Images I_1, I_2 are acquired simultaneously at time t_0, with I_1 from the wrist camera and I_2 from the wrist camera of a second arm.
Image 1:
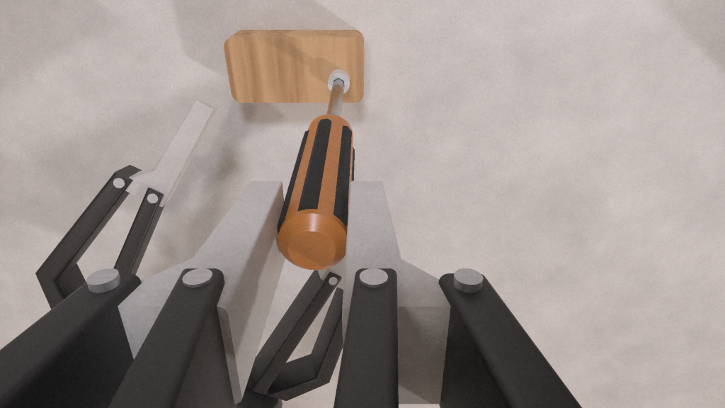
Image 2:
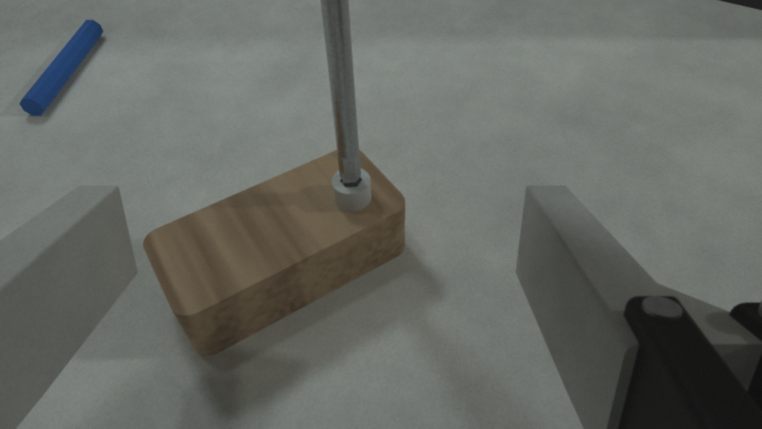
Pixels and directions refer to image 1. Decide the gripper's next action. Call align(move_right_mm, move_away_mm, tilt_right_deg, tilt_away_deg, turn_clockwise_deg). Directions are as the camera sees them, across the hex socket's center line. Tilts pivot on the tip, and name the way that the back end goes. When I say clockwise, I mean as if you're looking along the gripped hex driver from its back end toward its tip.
align(0.0, 0.1, 0, 0, 0)
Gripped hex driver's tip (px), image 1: (338, 84)
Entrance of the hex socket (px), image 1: (338, 84)
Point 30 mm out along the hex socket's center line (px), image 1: (335, 103)
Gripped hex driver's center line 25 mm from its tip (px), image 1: (336, 100)
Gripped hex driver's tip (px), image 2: (350, 177)
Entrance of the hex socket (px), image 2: (350, 180)
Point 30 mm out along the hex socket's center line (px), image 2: (343, 93)
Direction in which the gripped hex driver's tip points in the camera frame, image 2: [0.02, 0.67, 0.75]
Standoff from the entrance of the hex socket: 1.2 mm
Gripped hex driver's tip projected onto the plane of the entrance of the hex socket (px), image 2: (350, 180)
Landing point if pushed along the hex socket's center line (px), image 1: (338, 84)
